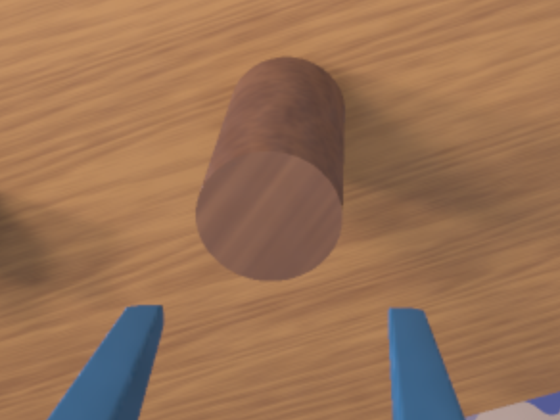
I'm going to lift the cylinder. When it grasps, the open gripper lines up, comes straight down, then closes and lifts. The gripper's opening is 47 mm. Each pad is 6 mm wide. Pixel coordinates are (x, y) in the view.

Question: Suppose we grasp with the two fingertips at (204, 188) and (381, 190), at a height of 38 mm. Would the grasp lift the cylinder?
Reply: Yes.
